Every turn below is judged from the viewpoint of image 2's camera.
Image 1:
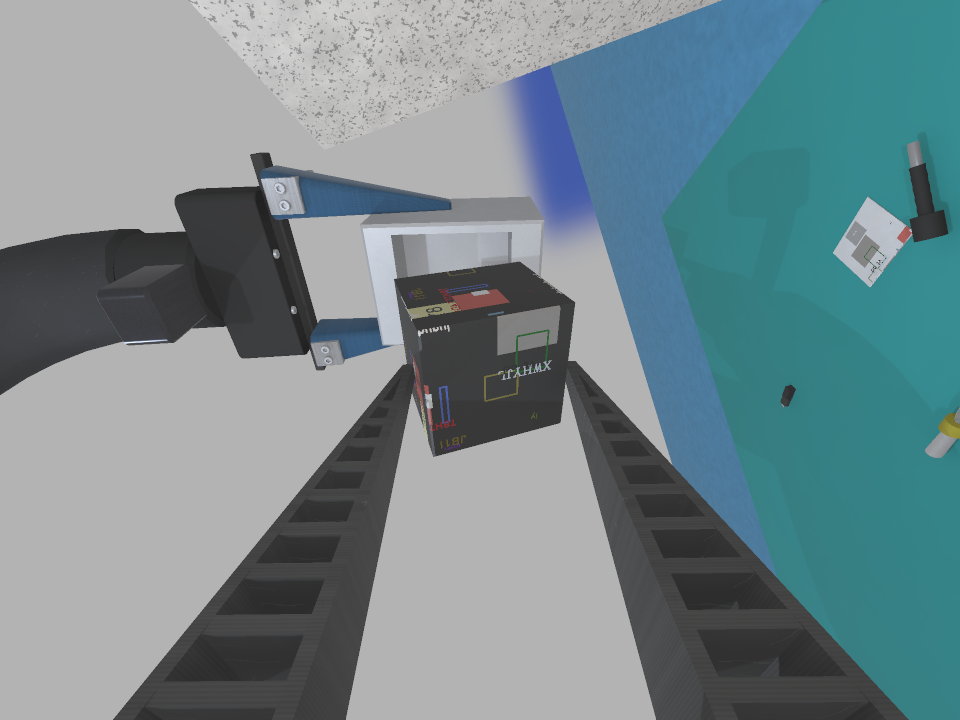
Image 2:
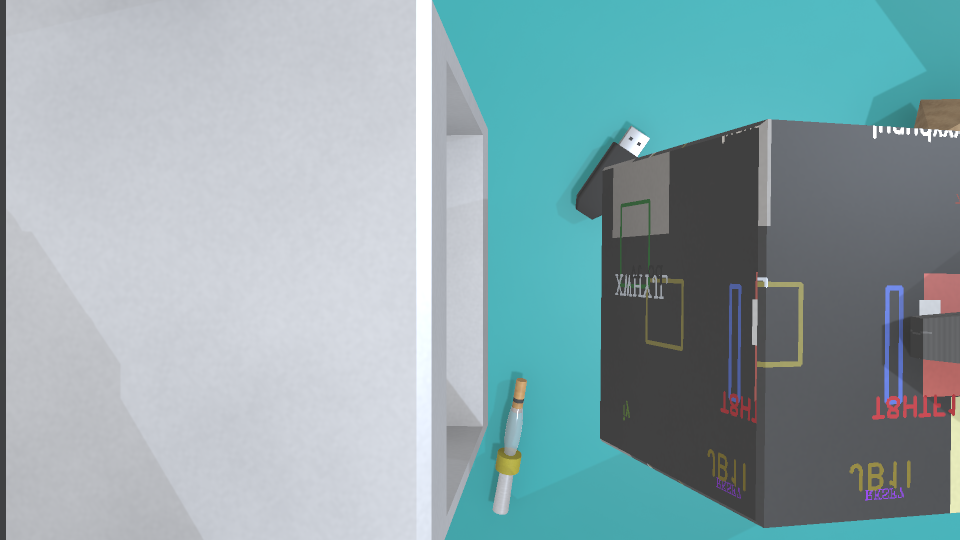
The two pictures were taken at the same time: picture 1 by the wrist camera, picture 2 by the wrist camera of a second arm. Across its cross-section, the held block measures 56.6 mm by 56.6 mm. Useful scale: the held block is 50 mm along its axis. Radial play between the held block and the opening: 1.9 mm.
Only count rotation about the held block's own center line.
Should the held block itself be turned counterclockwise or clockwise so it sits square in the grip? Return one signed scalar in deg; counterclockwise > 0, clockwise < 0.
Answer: 0
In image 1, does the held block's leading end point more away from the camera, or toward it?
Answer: Away
